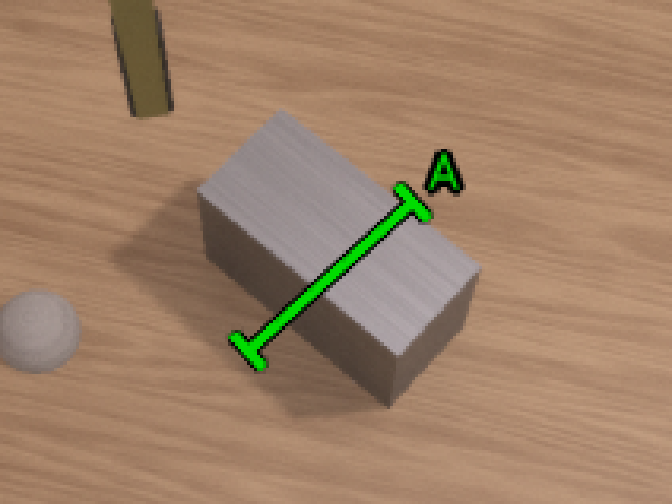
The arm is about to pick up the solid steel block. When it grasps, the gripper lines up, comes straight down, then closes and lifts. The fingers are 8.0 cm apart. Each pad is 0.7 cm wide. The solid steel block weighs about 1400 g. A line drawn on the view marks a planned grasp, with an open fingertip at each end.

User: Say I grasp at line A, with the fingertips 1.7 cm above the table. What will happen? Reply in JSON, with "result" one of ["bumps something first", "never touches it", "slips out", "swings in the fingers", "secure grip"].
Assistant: {"result": "secure grip"}
